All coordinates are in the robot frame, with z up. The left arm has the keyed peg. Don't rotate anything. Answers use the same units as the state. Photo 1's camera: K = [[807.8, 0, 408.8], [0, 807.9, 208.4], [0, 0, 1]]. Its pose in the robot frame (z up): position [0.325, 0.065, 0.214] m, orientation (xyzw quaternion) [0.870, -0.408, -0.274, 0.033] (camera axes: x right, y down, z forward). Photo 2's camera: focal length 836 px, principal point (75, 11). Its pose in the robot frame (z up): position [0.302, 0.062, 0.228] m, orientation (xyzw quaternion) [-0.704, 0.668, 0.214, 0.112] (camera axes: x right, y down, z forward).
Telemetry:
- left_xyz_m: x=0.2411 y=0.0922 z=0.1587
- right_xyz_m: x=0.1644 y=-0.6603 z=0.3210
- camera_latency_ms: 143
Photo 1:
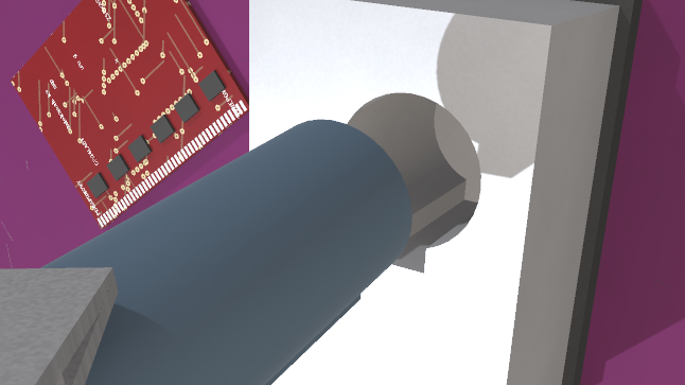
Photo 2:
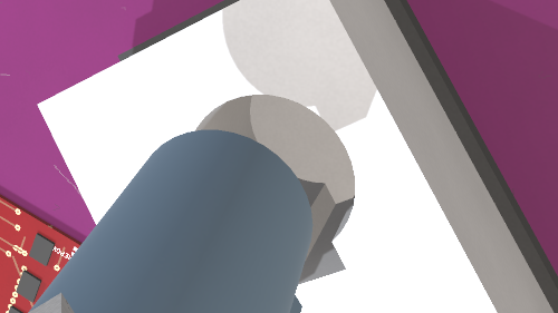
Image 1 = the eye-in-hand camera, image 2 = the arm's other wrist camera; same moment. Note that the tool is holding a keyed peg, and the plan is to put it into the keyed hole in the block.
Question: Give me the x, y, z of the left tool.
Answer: x=0.2411 y=0.0922 z=0.1587
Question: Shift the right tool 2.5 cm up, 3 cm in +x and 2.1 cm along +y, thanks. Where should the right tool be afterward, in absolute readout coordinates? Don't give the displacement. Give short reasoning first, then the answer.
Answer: Now at x=0.1644 y=-0.6603 z=0.3210
Move by x=0.0300 y=0.0210 z=0.0250
x: 0.1644 + 0.0300 = 0.1944
y: -0.6603 + 0.0210 = -0.6393
z: 0.3210 + 0.0250 = 0.3460
So: x=0.1944 y=-0.6393 z=0.3460
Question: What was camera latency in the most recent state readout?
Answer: 143 ms
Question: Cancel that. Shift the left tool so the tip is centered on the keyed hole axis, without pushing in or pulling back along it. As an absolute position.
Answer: x=0.2376 y=0.0920 z=0.1587
